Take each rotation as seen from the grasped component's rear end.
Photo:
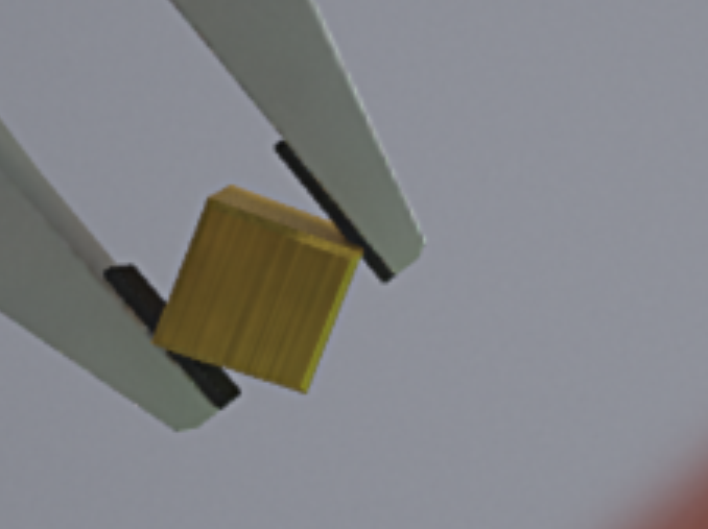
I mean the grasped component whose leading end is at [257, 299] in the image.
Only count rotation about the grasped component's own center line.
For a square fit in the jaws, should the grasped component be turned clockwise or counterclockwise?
counterclockwise
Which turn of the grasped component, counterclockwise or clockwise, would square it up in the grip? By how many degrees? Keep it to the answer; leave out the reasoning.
31 degrees counterclockwise
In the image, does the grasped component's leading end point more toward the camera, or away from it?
toward
